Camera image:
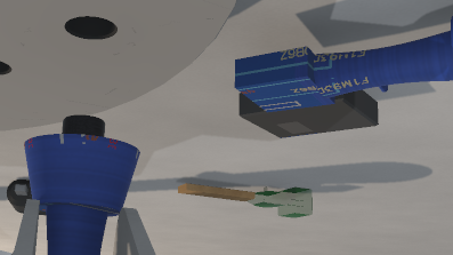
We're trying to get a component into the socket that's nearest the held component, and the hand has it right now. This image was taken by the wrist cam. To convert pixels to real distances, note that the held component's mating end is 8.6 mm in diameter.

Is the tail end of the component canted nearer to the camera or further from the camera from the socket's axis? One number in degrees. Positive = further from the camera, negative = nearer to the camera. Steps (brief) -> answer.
If it were straight, the component would be seen about 73° from end-on
It's seen about 73° from end-on
Its tail end leans 73 - 73 = 0°
Answer: 0
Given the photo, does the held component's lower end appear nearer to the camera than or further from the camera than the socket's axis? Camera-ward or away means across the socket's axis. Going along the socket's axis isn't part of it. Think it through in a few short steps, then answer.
Leading end at [84, 121], socket at [91, 28]
Gap along the axis ≈ 18.4 mm
Pushed straight in, it lands at [90, 36]
Its miss has a component of 8.1 px further from the camera
Scale that way ≈ 2.08 px/mm
Offset = 8.1 / 2.08 = 3.9 mm
Answer: further
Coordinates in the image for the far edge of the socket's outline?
[90, 38]
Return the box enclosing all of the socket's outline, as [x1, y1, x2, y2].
[67, 17, 114, 38]
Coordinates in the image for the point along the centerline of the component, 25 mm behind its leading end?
[74, 245]
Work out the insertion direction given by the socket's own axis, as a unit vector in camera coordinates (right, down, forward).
[0.08, -0.97, 0.23]
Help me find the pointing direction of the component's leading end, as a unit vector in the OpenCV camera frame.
[0.08, -0.97, 0.23]
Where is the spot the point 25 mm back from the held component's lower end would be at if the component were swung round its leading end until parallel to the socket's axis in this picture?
[74, 245]
